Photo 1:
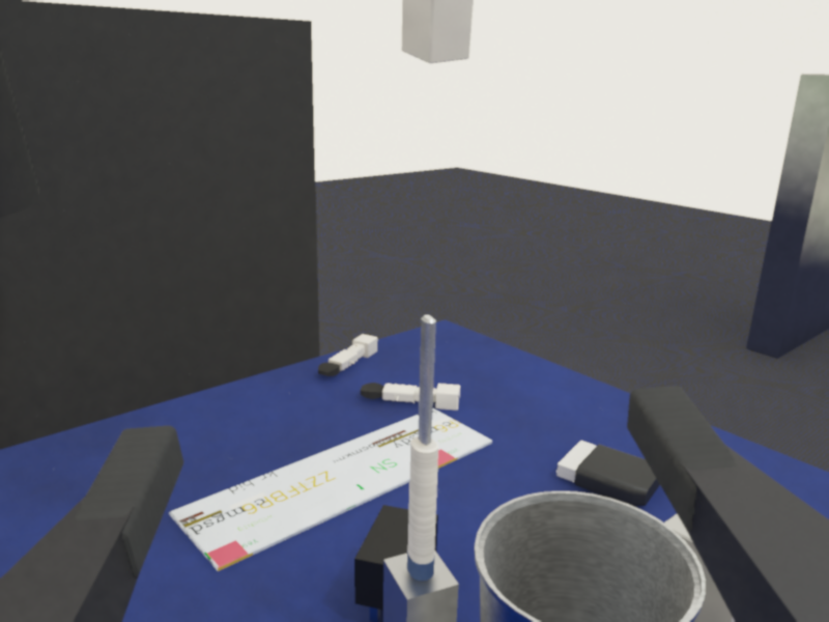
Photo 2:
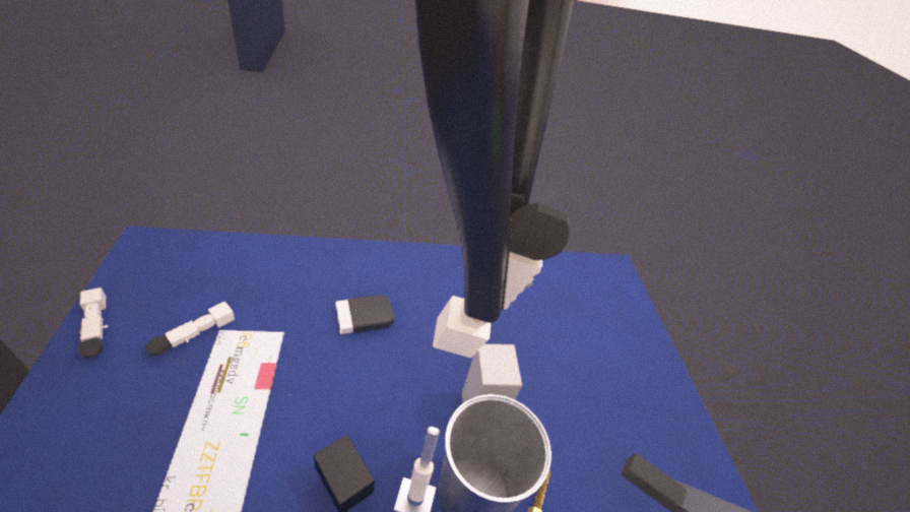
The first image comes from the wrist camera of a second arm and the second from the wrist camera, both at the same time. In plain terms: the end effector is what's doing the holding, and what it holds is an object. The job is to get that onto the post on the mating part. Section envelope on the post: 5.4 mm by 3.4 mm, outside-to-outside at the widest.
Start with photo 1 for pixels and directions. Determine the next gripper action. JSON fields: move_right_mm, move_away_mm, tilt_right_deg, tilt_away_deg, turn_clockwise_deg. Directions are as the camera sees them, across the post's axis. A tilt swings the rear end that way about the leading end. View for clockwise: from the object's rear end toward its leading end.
{"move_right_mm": 0.6, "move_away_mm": -1.1, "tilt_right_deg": -1, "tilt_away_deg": 14, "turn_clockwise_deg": 8}
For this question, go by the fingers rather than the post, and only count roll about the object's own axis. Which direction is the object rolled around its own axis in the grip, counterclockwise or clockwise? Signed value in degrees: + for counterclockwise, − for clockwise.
16
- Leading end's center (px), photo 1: x=434, y=55
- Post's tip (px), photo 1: x=428, y=317
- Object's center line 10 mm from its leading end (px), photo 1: x=436, y=13
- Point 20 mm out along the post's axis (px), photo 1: x=430, y=249
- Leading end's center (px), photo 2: x=454, y=337
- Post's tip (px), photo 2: x=433, y=429
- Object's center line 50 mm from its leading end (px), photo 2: x=520, y=254
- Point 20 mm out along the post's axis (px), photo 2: x=439, y=408
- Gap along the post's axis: 70.6 mm
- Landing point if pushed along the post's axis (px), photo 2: x=430, y=429
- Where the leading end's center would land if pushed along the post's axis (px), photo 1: x=426, y=315
